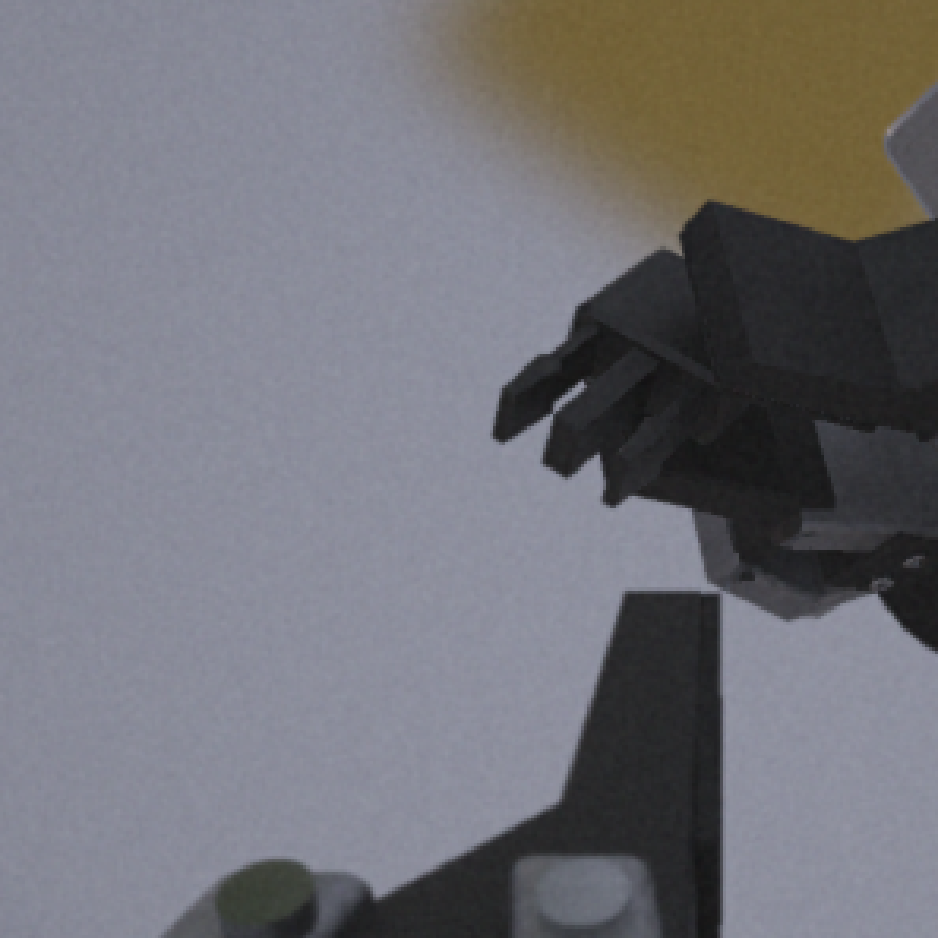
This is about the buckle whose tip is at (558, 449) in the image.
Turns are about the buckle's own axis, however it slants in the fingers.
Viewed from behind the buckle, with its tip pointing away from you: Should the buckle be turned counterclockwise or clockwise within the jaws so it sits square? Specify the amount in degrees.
counterclockwise, 24 degrees
